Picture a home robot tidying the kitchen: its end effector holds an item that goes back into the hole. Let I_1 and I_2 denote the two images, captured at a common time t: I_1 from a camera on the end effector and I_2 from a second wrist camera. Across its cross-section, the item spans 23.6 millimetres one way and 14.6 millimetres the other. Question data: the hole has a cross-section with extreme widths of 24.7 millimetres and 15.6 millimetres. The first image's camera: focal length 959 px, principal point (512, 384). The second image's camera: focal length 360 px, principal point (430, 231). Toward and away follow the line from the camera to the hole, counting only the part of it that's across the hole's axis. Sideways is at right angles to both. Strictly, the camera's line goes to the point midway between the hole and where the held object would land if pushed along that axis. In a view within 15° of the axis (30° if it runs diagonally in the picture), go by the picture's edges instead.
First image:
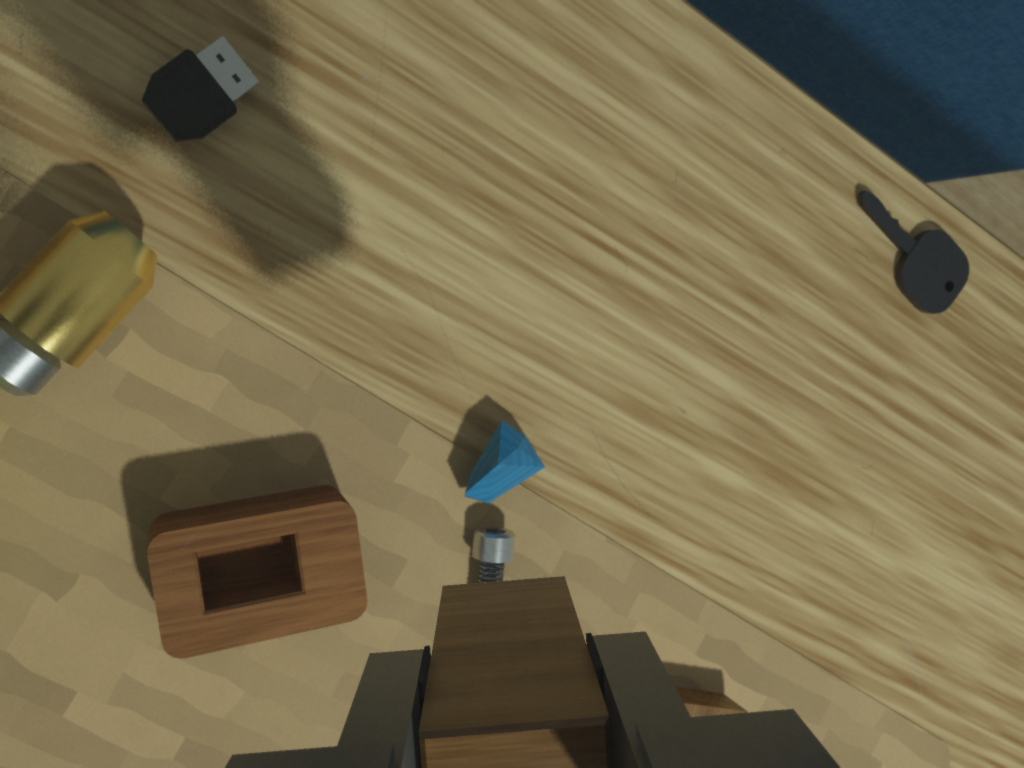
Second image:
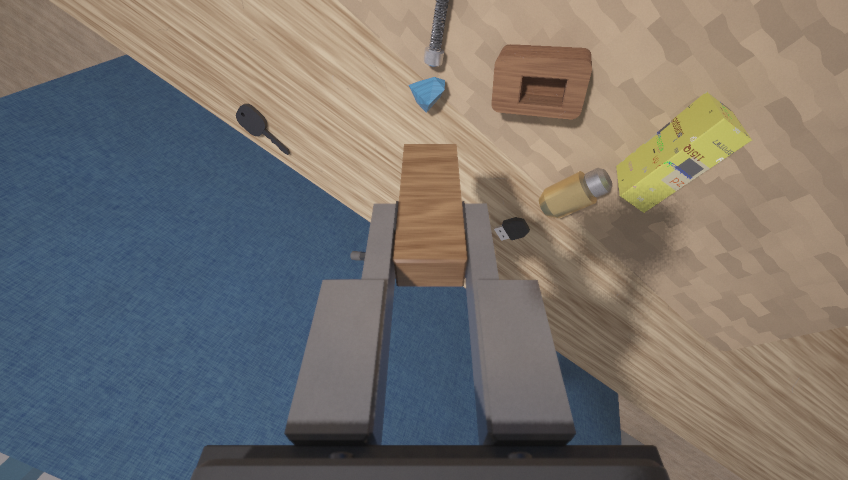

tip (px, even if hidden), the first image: (506, 616)
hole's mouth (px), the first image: (250, 572)
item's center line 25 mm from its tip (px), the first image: (509, 661)
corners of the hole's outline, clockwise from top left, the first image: (195, 552), (294, 534), (302, 591), (204, 612)
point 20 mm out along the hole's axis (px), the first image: (256, 596)
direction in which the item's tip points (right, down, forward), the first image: [-0.03, -0.06, 1.00]
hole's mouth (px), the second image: (542, 92)
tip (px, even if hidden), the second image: (430, 156)
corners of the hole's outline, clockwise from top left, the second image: (522, 77), (567, 80), (561, 107), (518, 103)
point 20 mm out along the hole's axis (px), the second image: (539, 106)
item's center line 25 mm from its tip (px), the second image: (430, 191)
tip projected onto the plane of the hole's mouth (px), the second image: (467, 93)
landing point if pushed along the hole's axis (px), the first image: (413, 524)
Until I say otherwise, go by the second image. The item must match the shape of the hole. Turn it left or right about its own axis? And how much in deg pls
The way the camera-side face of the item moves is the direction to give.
3° left
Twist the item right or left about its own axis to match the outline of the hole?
left
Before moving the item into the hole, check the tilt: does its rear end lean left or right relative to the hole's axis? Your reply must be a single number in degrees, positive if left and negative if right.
-18
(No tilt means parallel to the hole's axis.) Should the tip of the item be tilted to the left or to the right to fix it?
The tip should be tilted to the right.
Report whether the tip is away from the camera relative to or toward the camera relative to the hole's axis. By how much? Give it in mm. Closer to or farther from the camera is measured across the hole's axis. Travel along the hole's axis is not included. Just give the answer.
16.5 mm away
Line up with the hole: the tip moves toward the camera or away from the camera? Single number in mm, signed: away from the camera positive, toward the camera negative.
-16.5
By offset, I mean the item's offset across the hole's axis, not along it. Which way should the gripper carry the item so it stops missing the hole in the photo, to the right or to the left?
It should carry it to the right.
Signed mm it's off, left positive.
40.7 mm
